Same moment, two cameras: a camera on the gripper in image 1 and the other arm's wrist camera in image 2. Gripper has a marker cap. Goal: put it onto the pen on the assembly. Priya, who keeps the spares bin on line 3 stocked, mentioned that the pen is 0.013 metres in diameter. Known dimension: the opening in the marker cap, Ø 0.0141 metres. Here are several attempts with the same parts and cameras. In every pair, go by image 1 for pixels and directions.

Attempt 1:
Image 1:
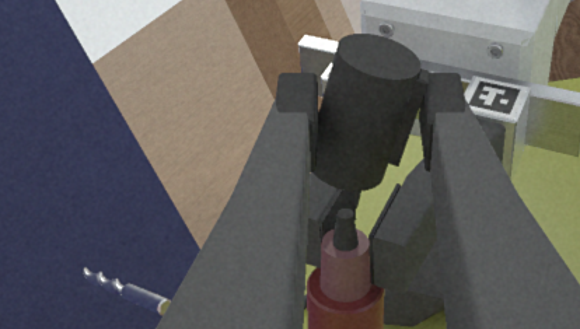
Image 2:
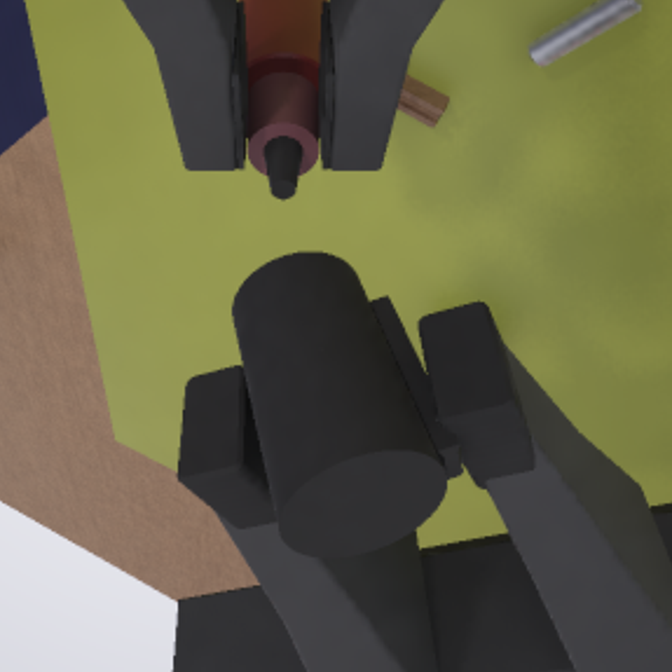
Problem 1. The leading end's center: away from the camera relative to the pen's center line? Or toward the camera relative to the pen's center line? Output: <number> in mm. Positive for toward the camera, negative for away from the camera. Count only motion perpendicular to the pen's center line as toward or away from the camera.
+4.7
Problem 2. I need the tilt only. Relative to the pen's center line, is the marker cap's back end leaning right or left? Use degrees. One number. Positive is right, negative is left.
+14
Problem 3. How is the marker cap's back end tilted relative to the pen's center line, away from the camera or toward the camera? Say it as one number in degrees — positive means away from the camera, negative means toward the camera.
0
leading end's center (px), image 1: (345, 166)
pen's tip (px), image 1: (345, 213)
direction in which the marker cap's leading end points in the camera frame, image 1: [-0.24, 0.82, 0.52]

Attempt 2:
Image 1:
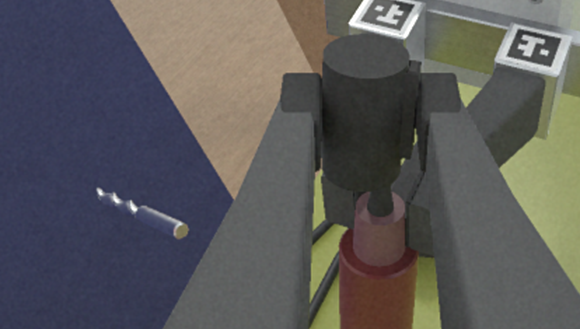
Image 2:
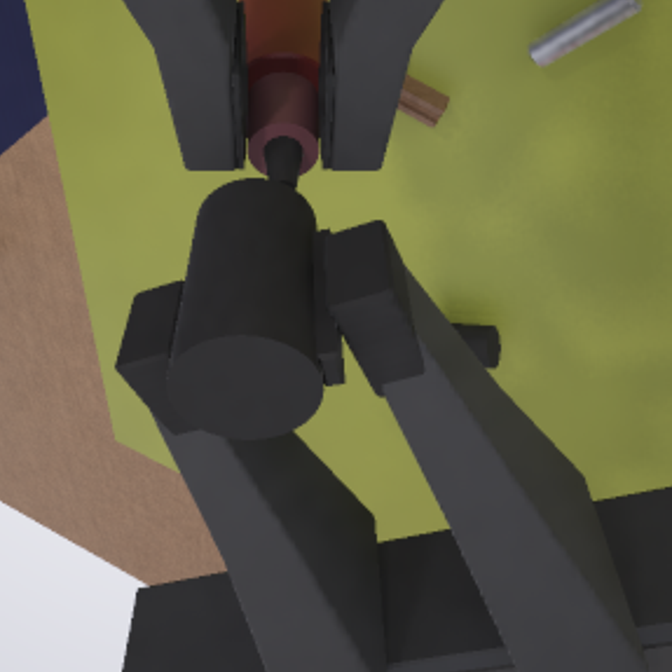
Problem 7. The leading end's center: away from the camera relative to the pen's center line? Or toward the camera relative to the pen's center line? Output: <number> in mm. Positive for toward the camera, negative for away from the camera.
+1.1
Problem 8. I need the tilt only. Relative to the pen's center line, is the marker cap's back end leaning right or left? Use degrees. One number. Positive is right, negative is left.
+1
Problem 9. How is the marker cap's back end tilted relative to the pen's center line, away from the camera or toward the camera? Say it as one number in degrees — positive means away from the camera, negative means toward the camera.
+5
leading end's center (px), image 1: (361, 167)
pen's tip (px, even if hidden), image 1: (381, 179)
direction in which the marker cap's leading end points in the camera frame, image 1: [-0.03, 0.83, 0.56]

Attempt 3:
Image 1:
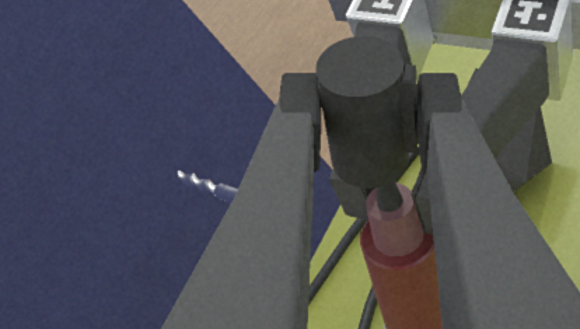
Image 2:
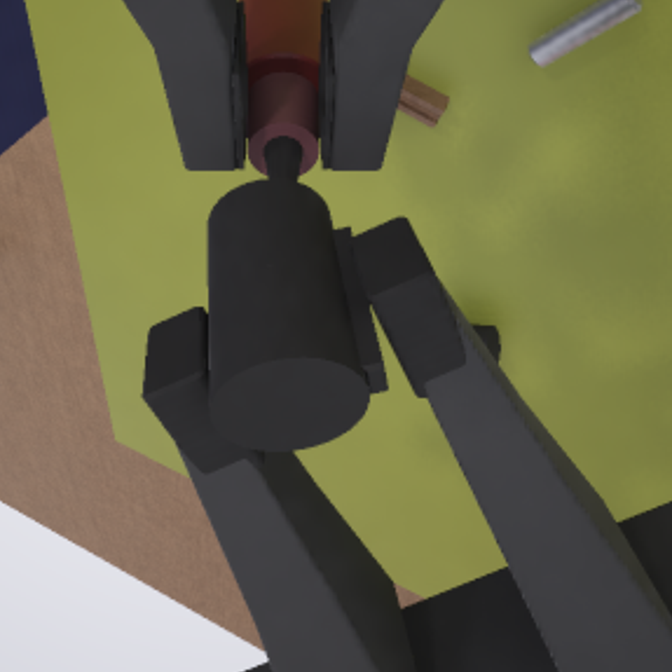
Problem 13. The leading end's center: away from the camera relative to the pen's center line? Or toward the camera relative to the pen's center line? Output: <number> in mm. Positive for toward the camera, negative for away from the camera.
-0.7
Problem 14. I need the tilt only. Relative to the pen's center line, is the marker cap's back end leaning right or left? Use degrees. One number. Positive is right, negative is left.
+5
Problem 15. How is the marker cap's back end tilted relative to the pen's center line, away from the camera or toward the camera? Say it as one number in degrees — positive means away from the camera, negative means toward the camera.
-2
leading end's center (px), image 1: (370, 157)
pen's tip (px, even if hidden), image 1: (383, 177)
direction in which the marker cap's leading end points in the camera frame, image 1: [0.10, 0.69, 0.72]

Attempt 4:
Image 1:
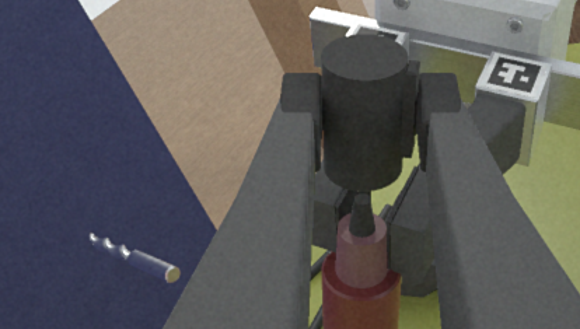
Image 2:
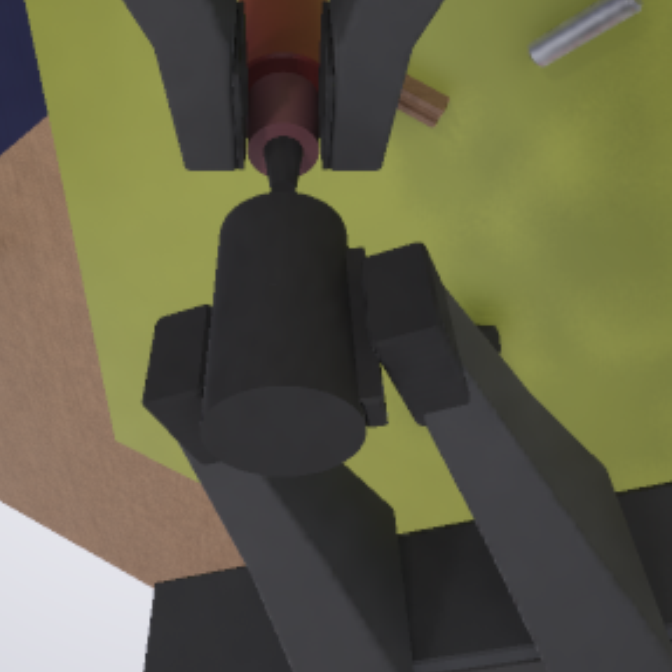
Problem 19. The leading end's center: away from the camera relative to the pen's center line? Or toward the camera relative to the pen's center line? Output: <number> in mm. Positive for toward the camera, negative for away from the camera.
0.0
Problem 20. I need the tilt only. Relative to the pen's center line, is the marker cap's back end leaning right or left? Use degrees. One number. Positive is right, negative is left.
0
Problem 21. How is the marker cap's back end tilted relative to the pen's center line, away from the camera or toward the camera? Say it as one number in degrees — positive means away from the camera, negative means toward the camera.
0
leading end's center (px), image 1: (362, 166)
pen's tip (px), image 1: (362, 199)
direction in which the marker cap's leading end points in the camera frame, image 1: [0.00, 0.81, 0.58]

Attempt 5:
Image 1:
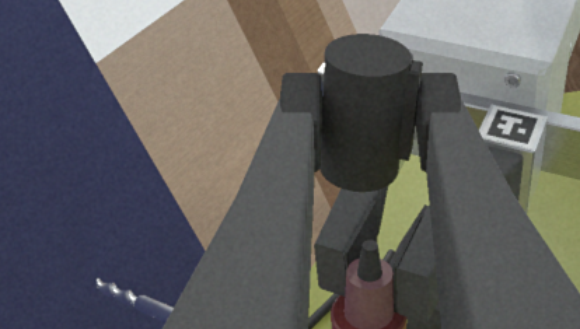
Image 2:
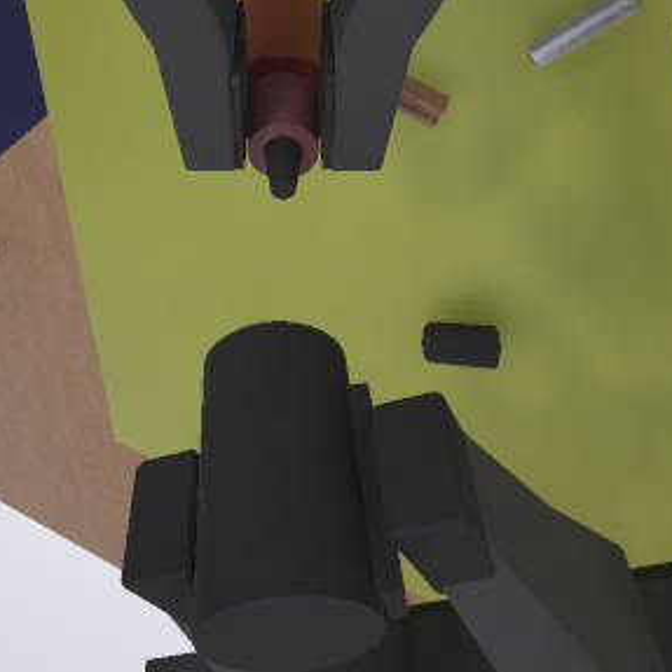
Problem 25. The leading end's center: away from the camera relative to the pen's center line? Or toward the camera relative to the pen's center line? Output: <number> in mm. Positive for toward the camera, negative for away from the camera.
+4.5
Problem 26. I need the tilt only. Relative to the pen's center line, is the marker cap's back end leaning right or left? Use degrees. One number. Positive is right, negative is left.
+3
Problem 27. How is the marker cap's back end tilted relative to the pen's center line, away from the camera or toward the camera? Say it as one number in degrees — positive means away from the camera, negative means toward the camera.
0
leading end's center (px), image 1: (358, 167)
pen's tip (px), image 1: (370, 245)
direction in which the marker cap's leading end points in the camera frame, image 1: [-0.06, 0.84, 0.54]
